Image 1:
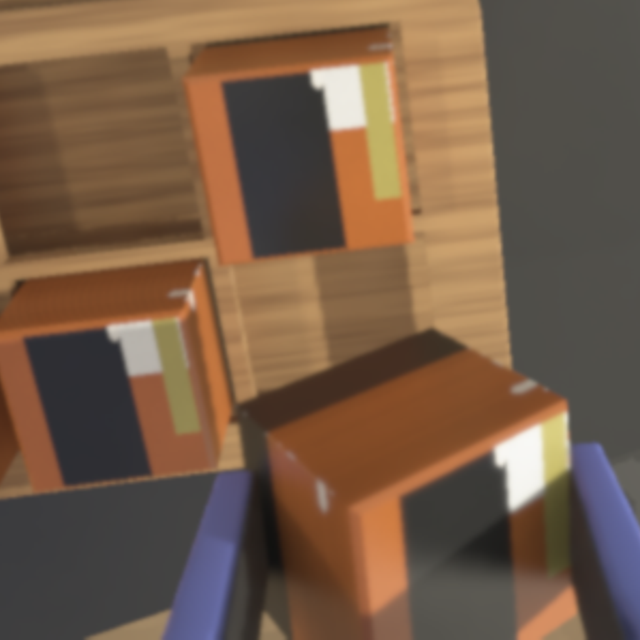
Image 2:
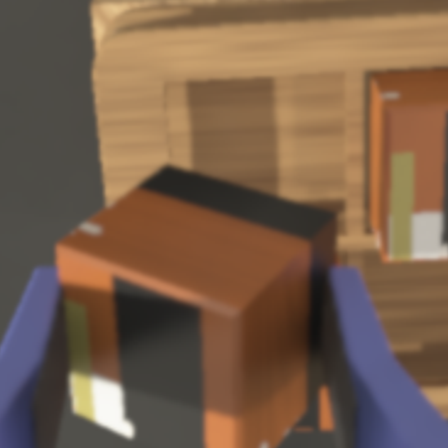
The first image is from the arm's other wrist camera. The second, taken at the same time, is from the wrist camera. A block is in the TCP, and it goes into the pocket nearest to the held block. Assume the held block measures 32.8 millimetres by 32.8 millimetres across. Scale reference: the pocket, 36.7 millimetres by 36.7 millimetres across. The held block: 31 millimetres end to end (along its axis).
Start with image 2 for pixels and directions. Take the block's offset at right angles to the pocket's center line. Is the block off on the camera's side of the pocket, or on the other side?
the other side
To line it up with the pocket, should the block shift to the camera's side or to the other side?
the camera's side
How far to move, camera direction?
1.5 mm toward the camera.
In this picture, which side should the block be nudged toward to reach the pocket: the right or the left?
It should be nudged toward the right.
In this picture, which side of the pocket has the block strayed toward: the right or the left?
It has strayed toward the left.
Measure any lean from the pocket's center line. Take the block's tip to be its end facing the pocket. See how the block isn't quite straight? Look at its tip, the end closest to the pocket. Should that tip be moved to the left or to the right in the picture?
Left
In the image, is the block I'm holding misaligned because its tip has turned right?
Yes
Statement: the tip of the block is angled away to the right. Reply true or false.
true
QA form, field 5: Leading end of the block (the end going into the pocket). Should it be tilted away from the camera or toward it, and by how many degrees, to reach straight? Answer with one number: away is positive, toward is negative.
2.0°
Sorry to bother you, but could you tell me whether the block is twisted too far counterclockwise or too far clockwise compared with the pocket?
Clockwise
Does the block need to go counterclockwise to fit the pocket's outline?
Yes
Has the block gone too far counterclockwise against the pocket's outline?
No
